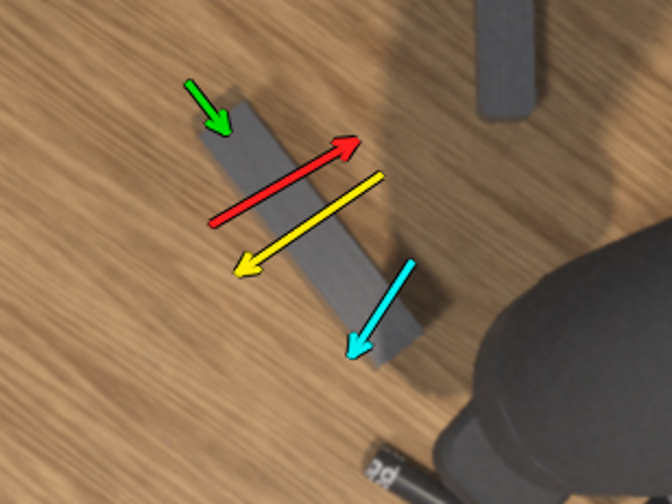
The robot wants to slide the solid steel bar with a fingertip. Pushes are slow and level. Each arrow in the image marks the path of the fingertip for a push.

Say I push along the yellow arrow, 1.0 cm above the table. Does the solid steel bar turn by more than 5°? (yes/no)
yes

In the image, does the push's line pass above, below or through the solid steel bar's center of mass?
Above it
